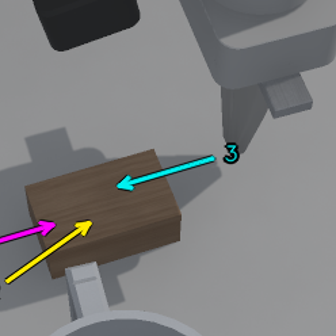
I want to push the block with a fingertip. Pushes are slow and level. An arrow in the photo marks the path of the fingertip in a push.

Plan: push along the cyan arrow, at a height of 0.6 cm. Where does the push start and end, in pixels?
From (212, 158) to (119, 185)

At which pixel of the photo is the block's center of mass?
(103, 213)

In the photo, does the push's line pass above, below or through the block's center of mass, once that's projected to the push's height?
Above it

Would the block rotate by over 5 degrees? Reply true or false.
true
